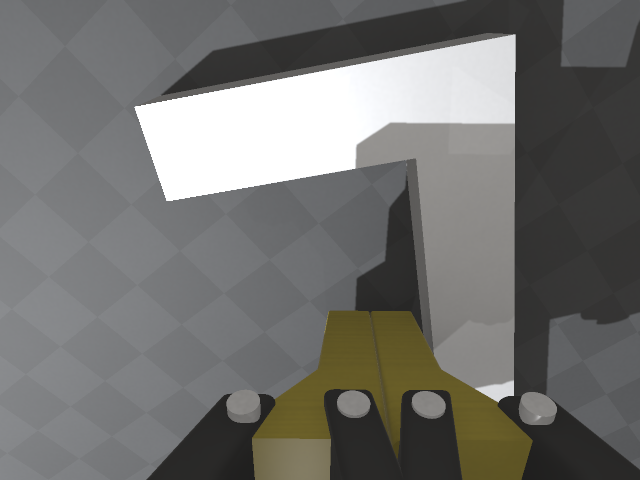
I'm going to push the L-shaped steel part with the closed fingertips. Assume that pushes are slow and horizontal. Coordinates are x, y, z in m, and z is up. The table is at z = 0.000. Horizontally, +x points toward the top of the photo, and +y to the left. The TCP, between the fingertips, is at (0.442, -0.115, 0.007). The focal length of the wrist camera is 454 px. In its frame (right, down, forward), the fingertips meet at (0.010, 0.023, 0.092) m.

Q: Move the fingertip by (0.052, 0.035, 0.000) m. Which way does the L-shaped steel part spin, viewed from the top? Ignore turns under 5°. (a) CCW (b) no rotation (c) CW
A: c
